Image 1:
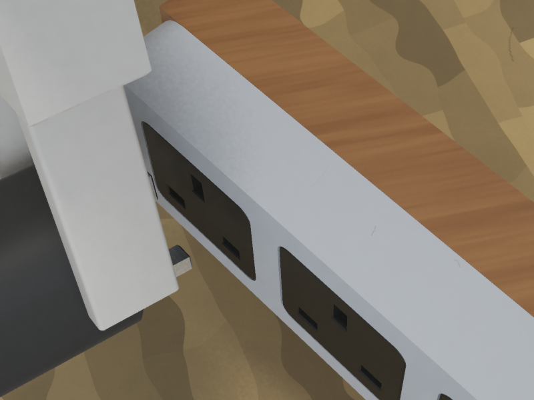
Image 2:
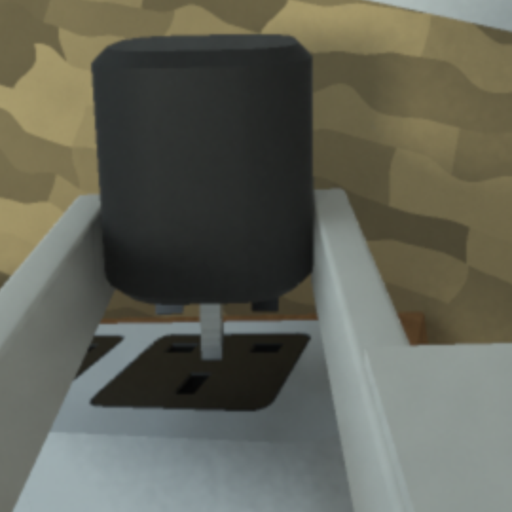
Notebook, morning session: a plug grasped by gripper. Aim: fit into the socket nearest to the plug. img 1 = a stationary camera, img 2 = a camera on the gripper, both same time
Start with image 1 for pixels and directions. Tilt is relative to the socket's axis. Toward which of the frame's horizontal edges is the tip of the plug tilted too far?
Toward the bottom edge
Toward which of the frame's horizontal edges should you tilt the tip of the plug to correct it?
Toward the top edge
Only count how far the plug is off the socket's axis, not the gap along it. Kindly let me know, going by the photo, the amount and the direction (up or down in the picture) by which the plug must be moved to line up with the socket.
Down, 6 mm
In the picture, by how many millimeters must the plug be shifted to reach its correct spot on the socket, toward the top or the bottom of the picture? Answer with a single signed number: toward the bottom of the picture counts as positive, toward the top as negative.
+6 mm
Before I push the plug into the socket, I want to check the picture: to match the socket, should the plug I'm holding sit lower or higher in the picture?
lower
